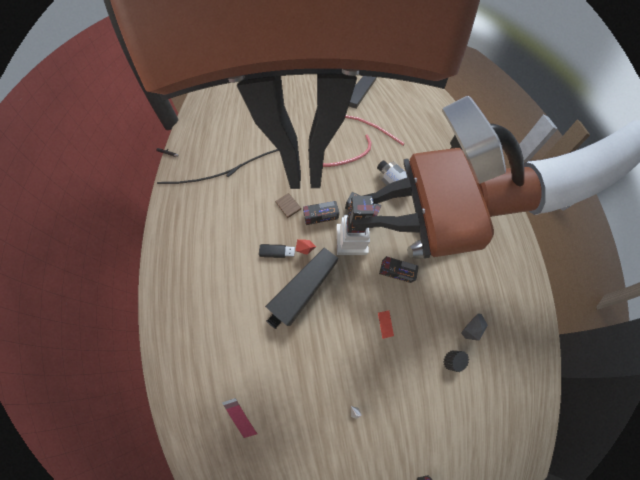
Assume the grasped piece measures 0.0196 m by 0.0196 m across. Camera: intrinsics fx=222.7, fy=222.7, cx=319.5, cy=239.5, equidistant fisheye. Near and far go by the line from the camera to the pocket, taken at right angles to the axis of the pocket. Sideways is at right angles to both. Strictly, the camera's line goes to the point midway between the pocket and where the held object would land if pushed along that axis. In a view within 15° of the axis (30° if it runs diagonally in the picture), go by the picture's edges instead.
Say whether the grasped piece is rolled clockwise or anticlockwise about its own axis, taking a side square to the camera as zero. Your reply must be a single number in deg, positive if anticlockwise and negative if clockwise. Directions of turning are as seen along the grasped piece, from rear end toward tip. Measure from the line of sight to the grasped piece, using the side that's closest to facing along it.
+21.8
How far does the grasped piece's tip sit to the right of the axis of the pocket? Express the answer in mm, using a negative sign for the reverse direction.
-2
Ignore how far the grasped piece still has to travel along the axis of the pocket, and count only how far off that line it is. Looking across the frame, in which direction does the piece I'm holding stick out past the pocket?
To the left.
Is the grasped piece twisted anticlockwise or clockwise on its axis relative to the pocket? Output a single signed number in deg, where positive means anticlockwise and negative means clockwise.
0.0
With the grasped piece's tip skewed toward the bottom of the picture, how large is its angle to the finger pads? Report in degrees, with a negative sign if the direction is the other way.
0.0
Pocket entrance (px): [357, 226]
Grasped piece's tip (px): [355, 225]
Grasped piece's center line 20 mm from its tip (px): [358, 216]
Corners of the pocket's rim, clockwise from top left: [347, 218], [365, 218], [366, 234], [348, 234]
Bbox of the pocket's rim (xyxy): [347, 218, 366, 234]
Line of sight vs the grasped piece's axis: 27.8°
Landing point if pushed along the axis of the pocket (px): [355, 226]
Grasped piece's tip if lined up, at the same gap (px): [357, 225]
